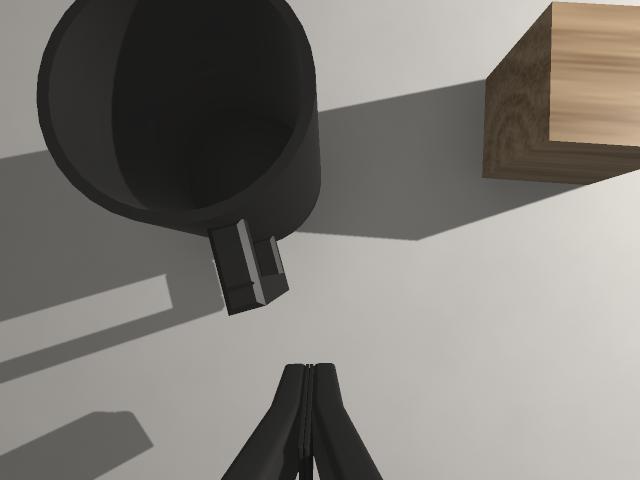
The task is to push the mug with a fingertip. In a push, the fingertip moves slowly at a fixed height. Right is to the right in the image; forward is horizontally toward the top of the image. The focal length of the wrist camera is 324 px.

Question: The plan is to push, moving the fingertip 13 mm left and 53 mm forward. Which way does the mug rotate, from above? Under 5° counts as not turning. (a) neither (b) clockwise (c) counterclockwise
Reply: a

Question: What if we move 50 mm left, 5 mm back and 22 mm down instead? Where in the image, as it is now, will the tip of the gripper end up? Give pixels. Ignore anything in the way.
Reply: (207, 380)

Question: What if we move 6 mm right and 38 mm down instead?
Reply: (324, 361)
